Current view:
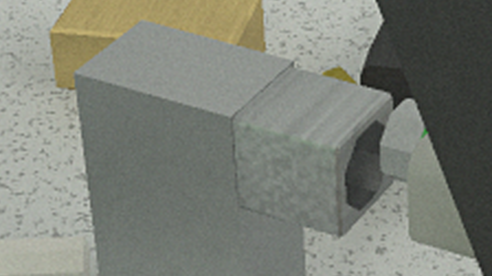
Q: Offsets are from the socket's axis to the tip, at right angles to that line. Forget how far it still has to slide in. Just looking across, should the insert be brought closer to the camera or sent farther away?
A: farther away
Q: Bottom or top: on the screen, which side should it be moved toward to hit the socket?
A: bottom
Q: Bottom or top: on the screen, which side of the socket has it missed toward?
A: top
